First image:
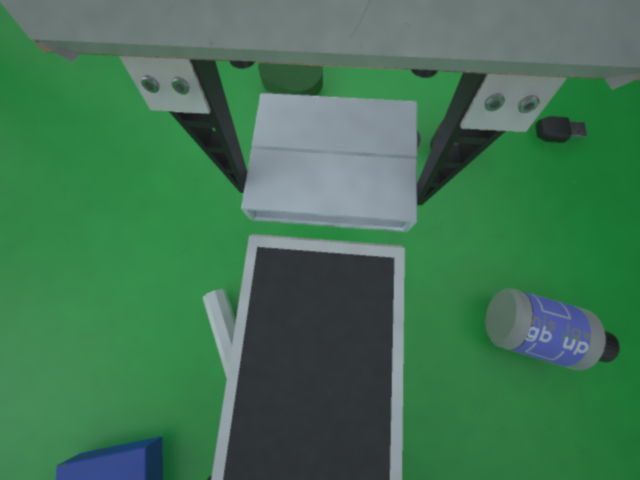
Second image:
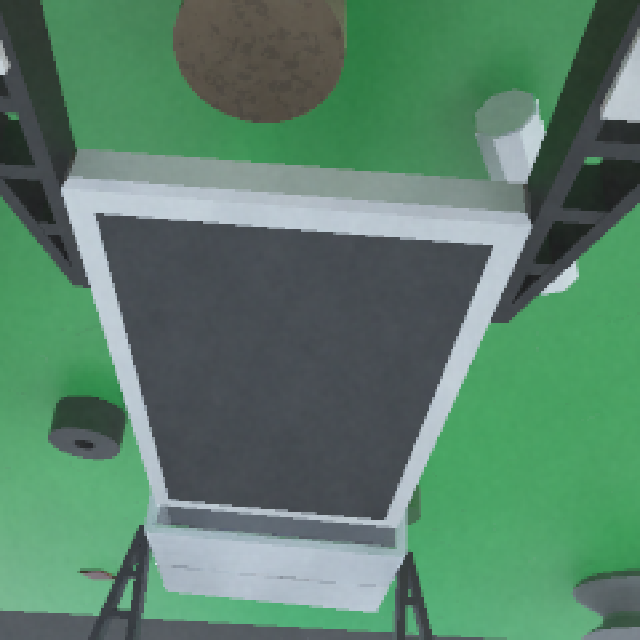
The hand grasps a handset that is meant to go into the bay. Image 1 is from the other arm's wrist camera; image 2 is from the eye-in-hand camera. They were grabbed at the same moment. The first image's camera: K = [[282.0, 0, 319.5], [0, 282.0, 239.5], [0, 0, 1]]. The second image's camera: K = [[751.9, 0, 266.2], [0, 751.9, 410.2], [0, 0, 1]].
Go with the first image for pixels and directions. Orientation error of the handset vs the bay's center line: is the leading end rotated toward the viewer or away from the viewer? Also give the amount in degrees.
0°

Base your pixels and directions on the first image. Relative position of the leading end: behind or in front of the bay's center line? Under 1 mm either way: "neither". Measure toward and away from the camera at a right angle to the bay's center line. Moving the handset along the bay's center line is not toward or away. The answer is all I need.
neither

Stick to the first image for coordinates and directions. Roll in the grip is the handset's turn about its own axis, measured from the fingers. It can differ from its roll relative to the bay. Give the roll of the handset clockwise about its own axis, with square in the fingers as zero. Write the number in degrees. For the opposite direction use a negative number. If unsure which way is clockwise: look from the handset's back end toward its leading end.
0

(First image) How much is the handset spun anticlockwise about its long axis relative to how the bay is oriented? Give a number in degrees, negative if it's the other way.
0
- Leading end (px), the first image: (326, 241)
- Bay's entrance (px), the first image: (327, 220)
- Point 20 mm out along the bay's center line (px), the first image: (323, 269)
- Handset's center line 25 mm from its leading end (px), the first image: (320, 306)
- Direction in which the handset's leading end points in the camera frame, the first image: [0.09, -0.96, 0.25]
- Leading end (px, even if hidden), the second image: (277, 504)
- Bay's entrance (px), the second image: (276, 517)
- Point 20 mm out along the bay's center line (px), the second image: (278, 485)
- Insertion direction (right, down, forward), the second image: [-0.01, 0.50, 0.87]
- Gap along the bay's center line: 8.8 mm
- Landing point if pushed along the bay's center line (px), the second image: (276, 517)
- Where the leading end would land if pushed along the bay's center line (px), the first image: (327, 220)

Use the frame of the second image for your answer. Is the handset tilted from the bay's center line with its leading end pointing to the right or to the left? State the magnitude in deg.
0°
